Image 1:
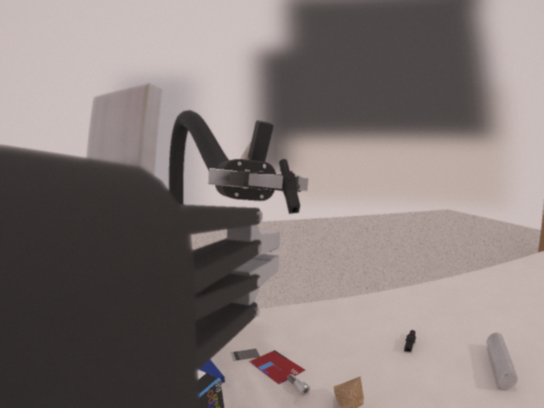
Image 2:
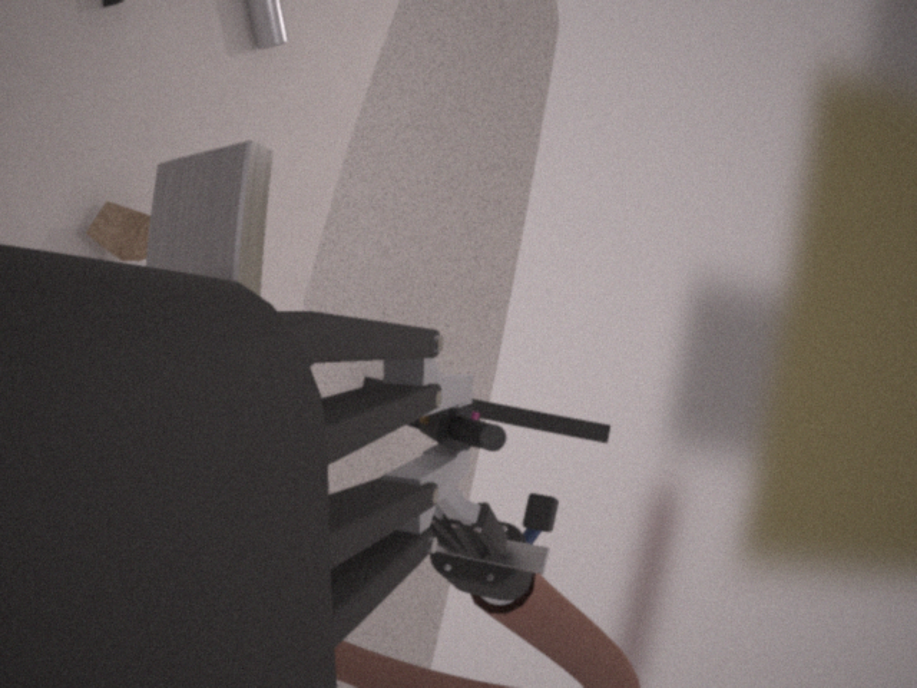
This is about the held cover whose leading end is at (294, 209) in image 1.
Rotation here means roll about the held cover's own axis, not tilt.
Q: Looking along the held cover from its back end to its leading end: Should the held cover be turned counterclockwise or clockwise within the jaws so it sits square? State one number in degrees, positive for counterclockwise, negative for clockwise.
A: 18

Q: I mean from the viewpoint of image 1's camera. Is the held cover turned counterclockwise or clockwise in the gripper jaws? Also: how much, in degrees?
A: Counterclockwise, 18°
